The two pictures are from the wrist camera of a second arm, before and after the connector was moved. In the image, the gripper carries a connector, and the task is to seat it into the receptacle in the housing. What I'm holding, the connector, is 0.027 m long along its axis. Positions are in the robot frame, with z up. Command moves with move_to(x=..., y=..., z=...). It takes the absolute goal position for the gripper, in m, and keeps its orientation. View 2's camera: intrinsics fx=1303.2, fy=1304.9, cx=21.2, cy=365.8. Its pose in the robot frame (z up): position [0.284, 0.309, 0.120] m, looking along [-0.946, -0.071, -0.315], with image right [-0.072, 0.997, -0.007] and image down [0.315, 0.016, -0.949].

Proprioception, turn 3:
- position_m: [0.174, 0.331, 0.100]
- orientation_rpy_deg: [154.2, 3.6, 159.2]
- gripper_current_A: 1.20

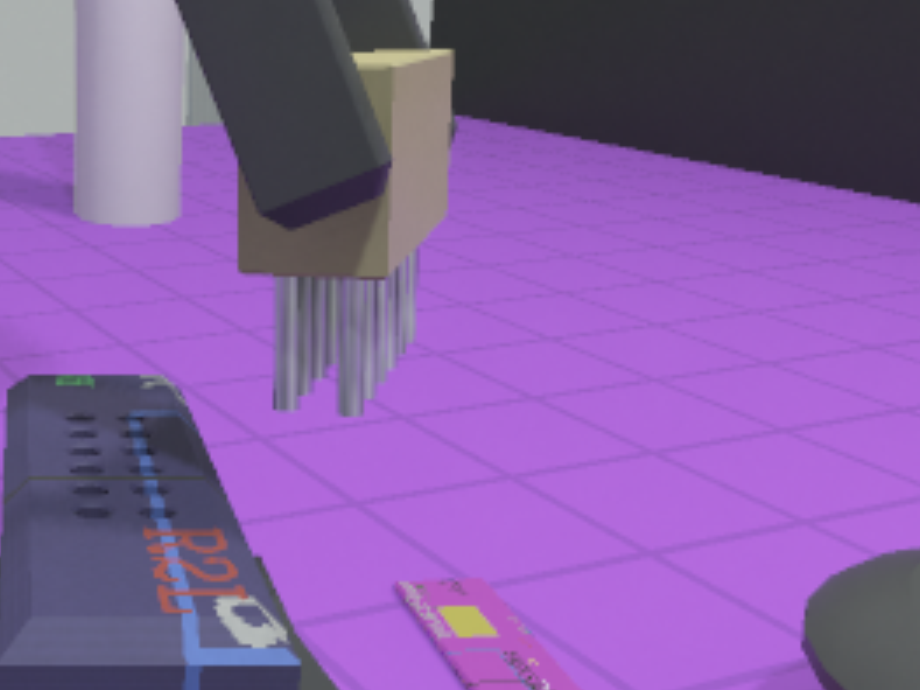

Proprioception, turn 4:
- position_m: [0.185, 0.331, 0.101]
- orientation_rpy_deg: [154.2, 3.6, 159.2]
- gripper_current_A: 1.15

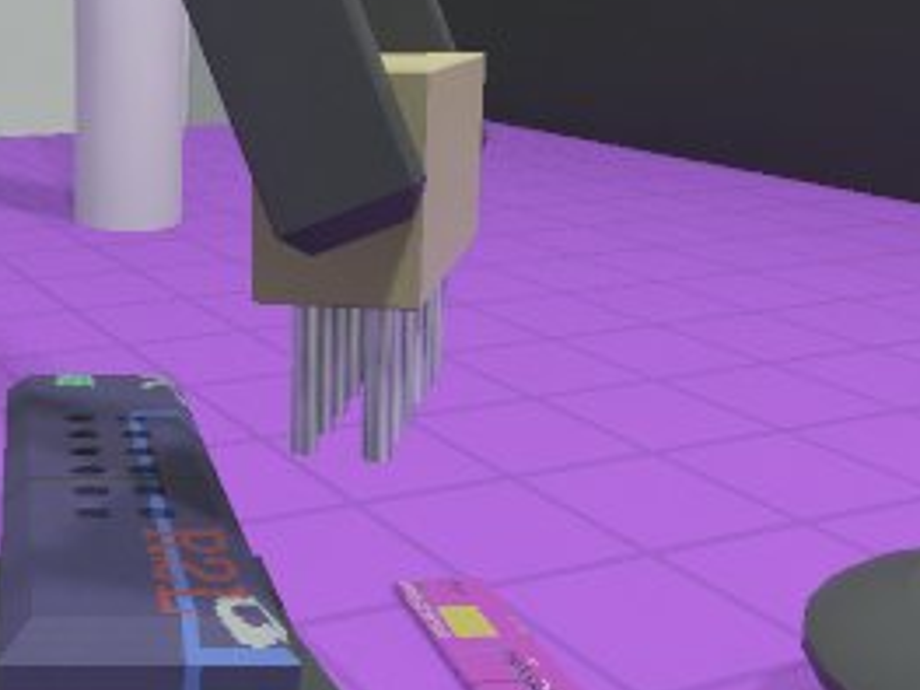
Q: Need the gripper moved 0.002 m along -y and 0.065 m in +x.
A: move_to(x=0.250, y=0.329, z=0.101)
